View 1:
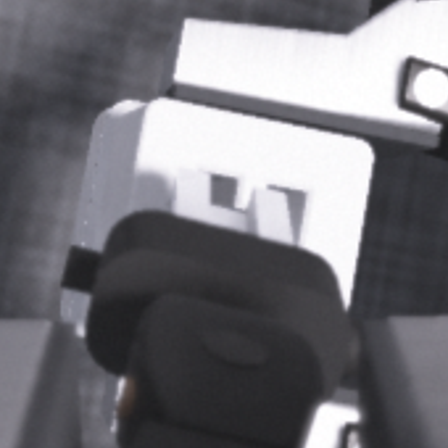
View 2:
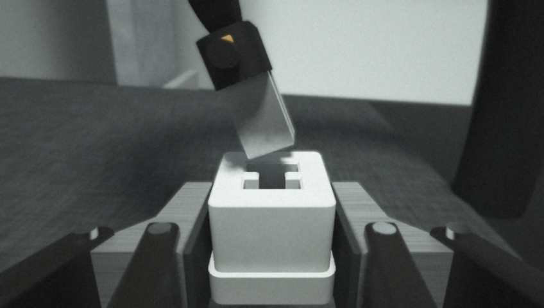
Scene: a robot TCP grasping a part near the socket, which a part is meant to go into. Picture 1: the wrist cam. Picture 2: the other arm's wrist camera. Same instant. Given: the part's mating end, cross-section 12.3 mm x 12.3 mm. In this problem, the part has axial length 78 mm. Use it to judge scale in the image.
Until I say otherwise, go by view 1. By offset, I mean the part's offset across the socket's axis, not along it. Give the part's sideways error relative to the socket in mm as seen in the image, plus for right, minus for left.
-4.8 mm

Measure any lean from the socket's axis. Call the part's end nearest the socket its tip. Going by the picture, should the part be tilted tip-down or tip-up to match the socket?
tip-down

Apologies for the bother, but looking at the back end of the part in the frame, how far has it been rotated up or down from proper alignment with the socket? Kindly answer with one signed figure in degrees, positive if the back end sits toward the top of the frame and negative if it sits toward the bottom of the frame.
-19°

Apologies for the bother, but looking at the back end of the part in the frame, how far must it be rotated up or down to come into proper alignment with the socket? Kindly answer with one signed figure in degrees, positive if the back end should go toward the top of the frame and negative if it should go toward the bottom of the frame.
+19°

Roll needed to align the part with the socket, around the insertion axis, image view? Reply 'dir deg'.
ccw 3

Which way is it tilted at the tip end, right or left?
right

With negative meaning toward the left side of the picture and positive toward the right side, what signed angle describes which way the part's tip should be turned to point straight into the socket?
-14°

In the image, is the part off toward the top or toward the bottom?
Top

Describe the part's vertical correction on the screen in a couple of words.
Move it down
